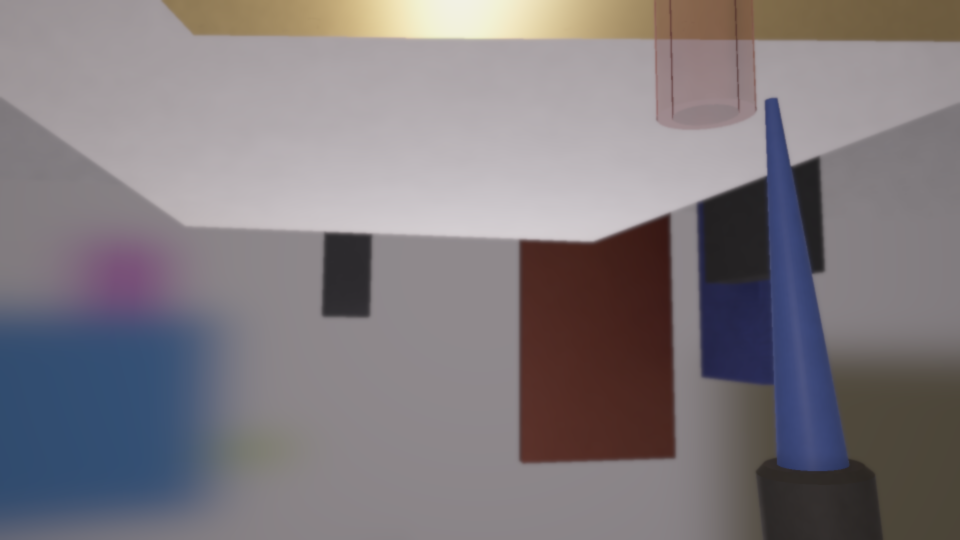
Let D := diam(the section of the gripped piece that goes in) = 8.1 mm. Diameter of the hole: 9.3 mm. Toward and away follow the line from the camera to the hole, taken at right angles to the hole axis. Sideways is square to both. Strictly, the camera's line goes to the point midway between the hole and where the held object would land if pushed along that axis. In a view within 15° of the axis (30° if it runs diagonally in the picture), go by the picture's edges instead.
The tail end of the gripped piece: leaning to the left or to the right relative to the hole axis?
right

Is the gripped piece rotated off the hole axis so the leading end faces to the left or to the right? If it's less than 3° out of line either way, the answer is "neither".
left

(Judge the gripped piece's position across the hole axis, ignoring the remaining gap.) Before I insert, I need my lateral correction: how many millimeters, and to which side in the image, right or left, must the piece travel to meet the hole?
8.5 mm, left

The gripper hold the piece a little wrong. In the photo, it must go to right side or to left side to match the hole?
Left side

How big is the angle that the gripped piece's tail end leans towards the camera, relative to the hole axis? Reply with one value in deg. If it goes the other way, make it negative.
-2

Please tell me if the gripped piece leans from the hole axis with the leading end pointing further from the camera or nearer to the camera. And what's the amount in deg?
nearer, 2°

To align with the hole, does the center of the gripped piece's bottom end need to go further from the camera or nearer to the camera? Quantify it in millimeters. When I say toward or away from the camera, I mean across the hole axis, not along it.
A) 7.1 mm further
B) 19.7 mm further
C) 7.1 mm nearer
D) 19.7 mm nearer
A

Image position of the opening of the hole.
[705, 115]

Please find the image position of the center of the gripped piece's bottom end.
[771, 99]

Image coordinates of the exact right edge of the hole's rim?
[739, 111]

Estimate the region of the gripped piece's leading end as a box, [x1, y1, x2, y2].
[764, 97, 777, 101]

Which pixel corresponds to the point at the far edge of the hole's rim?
[707, 124]

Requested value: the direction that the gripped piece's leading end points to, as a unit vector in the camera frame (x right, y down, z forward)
[-0.07, -0.99, 0.10]

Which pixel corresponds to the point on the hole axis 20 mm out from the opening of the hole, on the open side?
[709, 251]

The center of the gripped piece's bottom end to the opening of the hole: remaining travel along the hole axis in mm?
1.2 mm

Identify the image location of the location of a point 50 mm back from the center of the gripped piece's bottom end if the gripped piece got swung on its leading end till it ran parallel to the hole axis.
[785, 492]

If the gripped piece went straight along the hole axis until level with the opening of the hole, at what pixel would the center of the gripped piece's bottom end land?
[770, 91]
